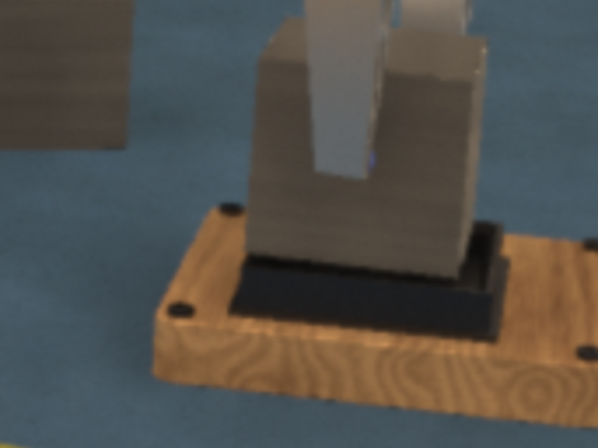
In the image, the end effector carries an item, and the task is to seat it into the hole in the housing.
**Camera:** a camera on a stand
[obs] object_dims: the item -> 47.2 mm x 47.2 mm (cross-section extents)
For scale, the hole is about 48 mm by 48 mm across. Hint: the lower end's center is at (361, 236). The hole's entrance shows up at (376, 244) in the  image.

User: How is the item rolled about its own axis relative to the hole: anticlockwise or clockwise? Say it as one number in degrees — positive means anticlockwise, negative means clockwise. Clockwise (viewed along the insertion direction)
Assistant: -1

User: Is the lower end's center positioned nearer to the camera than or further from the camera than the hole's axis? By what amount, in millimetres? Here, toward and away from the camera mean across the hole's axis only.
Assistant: Can't tell exactly from this view: somewhere between 8 mm nearer and 4 mm further. I'd look again from closer, or from another side.

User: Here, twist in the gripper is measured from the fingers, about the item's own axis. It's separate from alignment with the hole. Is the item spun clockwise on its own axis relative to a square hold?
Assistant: No
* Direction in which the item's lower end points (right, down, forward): [-0.07, 0.99, 0.08]
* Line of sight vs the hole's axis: 73°
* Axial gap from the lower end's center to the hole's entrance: 1 mm
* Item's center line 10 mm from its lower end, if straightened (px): (364, 193)
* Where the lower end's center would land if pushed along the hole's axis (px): (361, 240)
